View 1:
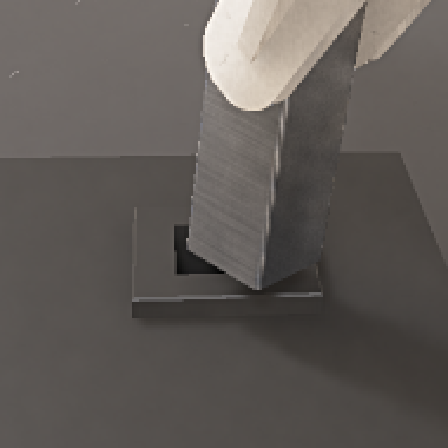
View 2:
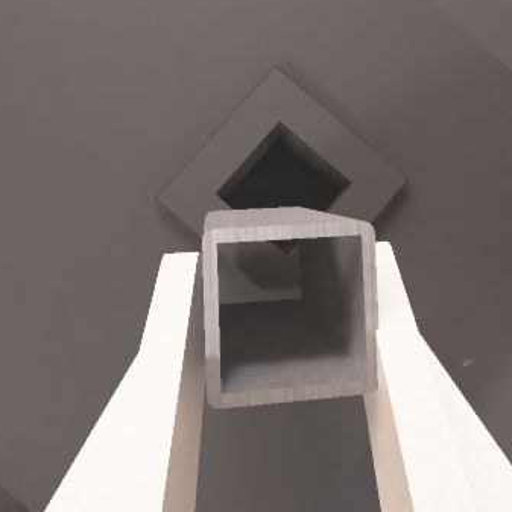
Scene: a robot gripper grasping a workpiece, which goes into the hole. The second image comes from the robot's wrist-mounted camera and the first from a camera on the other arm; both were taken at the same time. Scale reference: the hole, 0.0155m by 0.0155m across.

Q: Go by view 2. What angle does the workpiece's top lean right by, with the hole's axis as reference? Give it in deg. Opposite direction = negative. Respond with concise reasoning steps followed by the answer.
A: Bottom at [257, 258]
50 mm back along its center line: [292, 311]
If it were straight, that would be at [248, 267]
The difference has a component of 45.4 px right
At about 11.63 px/mm, that's 45.4 / 11.63 = 3.9 mm
Its top leans asin(3.9 / 50) = 4° that way, so its bottom points left
=> 4
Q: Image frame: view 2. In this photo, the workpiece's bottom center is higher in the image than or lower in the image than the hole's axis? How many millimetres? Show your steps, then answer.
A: Bottom at [257, 258], hole at [284, 188]
Gap along the axis ≈ 5.4 mm
Pushed straight in, it lands at [258, 258]
Its miss has a component of 70.2 px down in the image
Scale that way ≈ 6.35 px/mm
Offset = 70.2 / 6.35 = 11.1 mm
=> lower, 11.1 mm
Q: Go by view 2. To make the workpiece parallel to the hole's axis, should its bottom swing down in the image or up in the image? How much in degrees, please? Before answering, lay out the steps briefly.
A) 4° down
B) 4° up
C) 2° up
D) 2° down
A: Bottom at [257, 258]
50 mm back along its center line: [292, 311]
If it were straight, that would be at [248, 267]
The difference has a component of 44.8 px down in the image
At about 11.77 px/mm, that's 44.8 / 11.77 = 3.8 mm
Its top leans asin(3.8 / 50) = 4° that way, so its bottom points up in the image
=> A
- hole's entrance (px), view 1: [223, 247]
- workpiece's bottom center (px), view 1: [254, 253]
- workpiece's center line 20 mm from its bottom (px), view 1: [271, 133]
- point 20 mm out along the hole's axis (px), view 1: [223, 134]
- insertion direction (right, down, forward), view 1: [-0.02, 0.86, 0.51]
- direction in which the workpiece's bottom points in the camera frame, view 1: [-0.13, 0.85, 0.51]
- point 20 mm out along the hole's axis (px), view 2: [287, 177]
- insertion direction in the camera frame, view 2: [-0.12, 0.15, 0.98]
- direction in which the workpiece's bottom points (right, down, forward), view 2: [-0.20, 0.07, 0.98]
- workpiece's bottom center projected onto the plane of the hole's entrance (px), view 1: [253, 283]
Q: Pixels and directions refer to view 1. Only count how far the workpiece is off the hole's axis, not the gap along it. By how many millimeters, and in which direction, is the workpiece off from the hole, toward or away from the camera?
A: 10.7 mm toward the camera
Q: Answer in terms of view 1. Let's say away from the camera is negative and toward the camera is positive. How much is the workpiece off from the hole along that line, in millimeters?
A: +10.7 mm
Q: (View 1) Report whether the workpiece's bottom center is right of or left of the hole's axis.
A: right
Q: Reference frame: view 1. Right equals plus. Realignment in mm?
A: -4.8 mm
